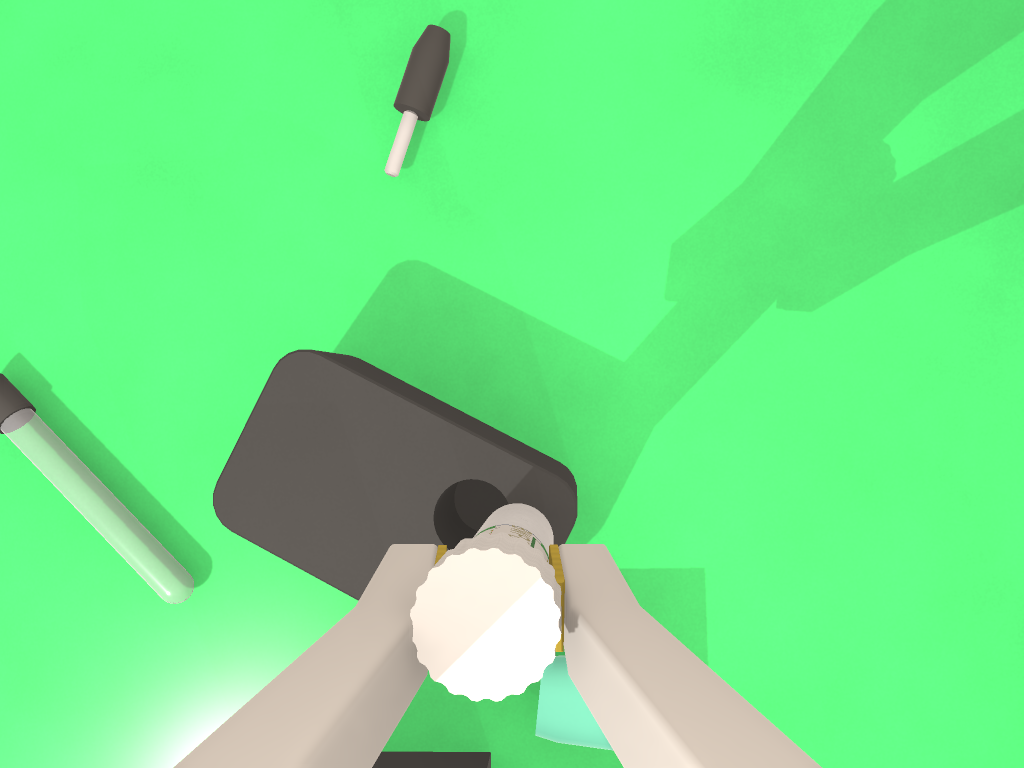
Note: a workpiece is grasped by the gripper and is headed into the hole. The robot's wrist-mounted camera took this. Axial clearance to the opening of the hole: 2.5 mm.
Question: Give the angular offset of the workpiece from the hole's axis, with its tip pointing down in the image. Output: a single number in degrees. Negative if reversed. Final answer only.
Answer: 2.1

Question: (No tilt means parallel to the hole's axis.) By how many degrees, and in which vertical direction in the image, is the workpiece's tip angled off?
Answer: 2.1° down

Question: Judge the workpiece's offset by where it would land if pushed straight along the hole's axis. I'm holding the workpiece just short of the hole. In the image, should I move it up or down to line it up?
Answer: up

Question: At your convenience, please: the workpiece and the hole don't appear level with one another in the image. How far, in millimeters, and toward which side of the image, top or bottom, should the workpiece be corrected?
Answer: Toward the top, 4 mm

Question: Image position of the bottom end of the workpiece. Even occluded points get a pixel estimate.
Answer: [517, 539]

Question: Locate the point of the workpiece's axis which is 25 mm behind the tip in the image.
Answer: [509, 560]

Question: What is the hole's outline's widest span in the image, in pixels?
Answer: 79

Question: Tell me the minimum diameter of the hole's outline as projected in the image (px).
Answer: 77

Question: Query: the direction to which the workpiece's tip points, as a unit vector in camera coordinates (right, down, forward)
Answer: [0.07, 0.04, 1.00]

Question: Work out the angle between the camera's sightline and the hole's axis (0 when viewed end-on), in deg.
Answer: 12.5

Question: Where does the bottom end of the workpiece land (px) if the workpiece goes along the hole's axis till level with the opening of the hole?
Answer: [518, 537]

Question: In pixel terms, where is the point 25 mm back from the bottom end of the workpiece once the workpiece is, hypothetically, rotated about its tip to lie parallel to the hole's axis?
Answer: [508, 565]
